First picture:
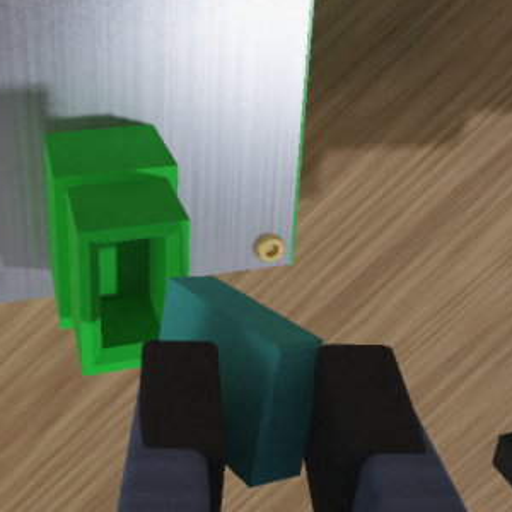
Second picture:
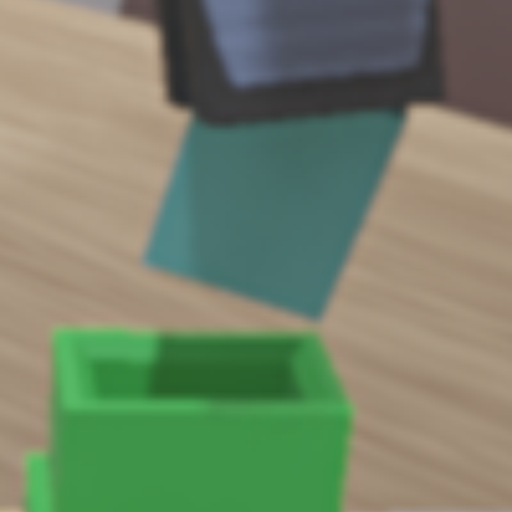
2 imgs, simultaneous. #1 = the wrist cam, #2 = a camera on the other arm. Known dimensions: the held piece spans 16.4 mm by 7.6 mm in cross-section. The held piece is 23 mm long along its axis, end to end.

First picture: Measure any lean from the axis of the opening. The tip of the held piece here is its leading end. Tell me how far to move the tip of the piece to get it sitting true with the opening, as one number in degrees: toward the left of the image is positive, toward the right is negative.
-20.3°

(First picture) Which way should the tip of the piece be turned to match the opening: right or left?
Right

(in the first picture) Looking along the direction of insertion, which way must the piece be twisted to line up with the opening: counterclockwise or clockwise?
counterclockwise

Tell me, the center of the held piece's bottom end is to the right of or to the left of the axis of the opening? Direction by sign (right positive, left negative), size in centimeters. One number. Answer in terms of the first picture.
+0.4

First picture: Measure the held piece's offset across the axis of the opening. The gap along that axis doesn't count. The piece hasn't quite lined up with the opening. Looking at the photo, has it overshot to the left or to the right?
It has overshot to the right.

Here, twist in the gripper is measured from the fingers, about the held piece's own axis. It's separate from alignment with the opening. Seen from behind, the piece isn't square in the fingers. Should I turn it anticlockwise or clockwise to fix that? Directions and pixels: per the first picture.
anticlockwise

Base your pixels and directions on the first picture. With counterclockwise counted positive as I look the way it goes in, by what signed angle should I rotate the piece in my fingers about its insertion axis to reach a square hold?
8.9°

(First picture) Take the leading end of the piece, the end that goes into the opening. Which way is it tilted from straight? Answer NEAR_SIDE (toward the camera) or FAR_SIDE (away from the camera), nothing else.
FAR_SIDE

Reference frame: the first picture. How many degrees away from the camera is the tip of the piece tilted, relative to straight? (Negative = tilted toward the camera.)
4.4°
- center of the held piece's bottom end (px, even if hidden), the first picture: (179, 332)
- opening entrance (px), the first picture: (135, 299)
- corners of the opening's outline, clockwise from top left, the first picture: (100, 249), (168, 241), (167, 345), (103, 356)
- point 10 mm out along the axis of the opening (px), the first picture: (149, 341)
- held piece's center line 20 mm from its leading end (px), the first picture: (272, 401)
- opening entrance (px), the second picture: (198, 368)
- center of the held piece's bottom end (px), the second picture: (235, 272)
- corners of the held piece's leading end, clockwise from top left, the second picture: (159, 223), (321, 278), (313, 322), (145, 266)
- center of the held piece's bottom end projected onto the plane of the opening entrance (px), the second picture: (225, 388)
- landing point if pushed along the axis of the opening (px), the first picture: (161, 285)

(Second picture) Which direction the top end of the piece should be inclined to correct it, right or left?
It should be inclined to the left.

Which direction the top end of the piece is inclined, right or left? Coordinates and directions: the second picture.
It is inclined to the right.
